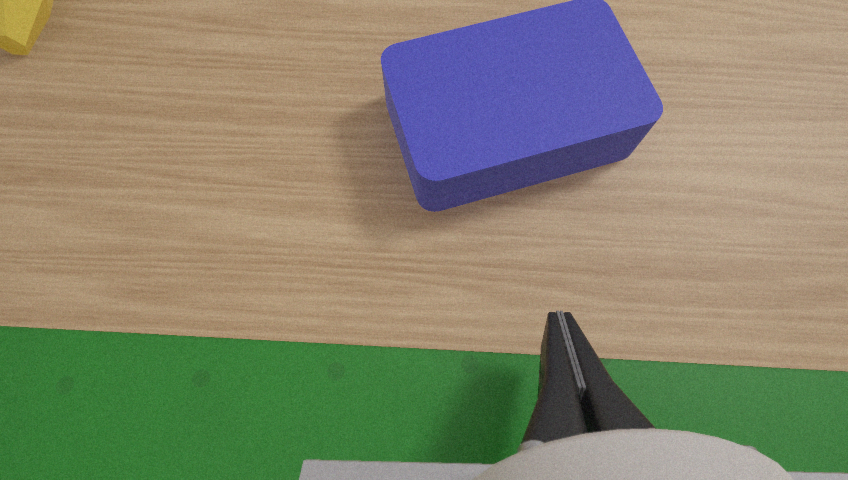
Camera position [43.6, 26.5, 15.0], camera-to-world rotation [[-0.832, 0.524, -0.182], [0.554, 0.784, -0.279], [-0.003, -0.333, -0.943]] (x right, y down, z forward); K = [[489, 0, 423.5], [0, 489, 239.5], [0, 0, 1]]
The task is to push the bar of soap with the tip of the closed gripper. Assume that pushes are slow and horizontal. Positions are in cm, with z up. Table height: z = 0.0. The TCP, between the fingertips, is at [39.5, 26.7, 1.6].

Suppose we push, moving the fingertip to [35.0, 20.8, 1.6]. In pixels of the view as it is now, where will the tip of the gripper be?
[549, 97]

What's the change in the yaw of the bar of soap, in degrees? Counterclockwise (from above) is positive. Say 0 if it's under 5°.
20
